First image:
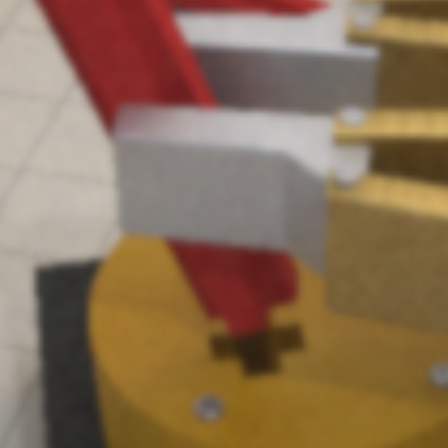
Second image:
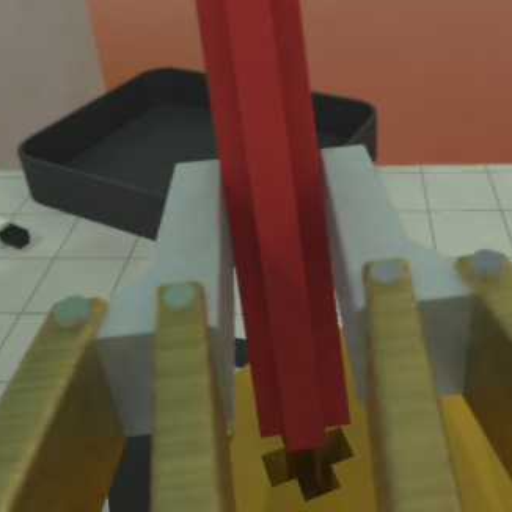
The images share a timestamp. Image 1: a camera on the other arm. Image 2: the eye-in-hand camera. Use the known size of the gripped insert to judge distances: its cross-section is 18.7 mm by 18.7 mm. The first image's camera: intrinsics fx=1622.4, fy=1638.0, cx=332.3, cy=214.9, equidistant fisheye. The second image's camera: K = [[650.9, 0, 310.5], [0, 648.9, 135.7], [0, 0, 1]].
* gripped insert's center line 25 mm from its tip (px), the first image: (206, 205)

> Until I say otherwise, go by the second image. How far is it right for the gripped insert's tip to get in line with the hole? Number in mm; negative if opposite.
0

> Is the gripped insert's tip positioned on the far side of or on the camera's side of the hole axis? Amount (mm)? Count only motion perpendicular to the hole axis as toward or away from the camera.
0 mm
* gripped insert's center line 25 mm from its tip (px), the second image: (289, 310)

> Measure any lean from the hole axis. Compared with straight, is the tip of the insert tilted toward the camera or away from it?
The tip is tilted 19° toward the camera.
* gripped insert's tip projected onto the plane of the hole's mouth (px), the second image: (307, 455)
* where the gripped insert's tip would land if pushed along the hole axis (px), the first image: (256, 342)
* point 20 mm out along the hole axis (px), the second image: (302, 394)
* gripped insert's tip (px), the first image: (254, 298)
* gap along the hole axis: 12 mm

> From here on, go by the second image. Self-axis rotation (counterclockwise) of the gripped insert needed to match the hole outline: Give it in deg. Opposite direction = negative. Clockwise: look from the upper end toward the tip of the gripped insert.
15

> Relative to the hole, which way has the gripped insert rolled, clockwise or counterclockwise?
clockwise
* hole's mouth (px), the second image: (307, 455)
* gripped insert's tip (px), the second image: (304, 419)
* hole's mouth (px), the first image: (256, 342)
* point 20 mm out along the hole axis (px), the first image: (252, 267)
